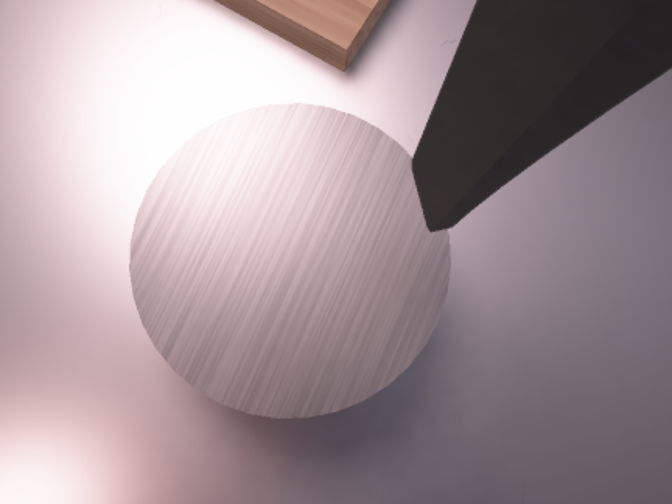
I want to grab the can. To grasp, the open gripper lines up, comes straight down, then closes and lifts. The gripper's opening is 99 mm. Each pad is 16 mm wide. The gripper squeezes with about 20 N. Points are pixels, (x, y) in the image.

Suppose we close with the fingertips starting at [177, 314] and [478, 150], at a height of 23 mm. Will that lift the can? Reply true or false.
false
